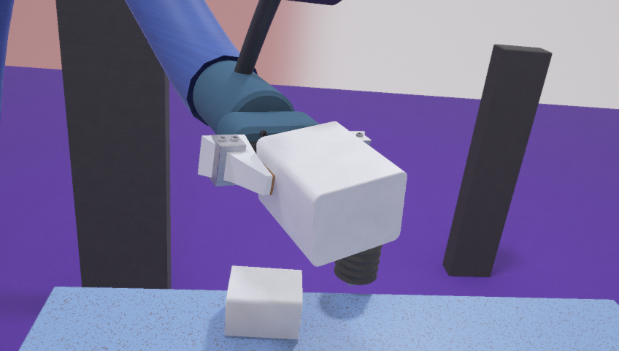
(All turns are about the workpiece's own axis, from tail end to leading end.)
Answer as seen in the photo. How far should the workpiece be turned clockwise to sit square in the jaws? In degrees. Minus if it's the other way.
+11

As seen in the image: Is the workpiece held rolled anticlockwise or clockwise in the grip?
Anticlockwise

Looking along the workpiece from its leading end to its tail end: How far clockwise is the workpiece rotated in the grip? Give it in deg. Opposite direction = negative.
-11
